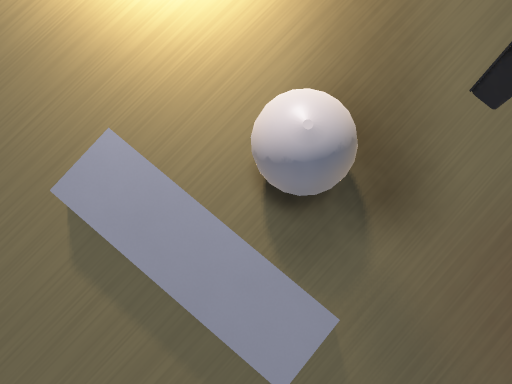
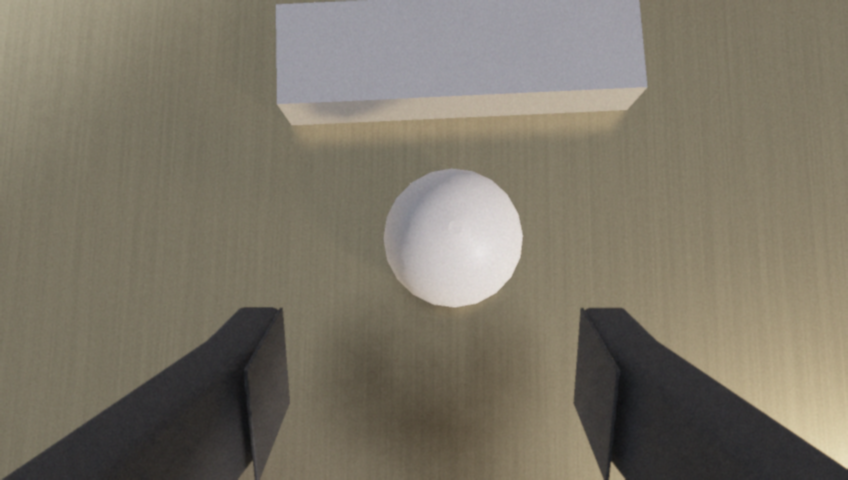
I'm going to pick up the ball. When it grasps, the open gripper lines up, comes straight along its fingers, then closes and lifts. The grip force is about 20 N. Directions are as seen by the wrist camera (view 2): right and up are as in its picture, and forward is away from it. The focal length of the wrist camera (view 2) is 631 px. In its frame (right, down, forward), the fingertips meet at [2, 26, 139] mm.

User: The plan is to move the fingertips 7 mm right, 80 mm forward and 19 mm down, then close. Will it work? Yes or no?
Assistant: No

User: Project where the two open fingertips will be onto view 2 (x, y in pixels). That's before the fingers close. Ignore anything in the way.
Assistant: [358, 367] and [542, 367]
